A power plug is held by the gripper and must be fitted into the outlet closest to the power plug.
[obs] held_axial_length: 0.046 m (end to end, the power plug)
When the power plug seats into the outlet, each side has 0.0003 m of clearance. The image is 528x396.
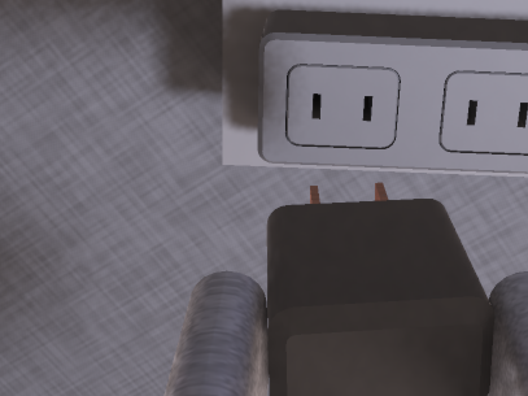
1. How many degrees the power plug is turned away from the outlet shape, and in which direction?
3° counterclockwise
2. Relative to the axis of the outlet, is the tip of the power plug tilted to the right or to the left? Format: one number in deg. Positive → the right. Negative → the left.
-5
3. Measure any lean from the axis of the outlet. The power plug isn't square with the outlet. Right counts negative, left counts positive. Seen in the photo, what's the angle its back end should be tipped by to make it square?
5°
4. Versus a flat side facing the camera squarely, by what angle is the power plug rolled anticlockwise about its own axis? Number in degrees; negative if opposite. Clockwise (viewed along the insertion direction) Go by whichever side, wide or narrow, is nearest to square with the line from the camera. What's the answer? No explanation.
-11
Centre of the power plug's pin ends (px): x=346, y=197
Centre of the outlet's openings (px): x=342, y=107
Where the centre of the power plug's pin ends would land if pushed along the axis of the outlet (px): x=342, y=107
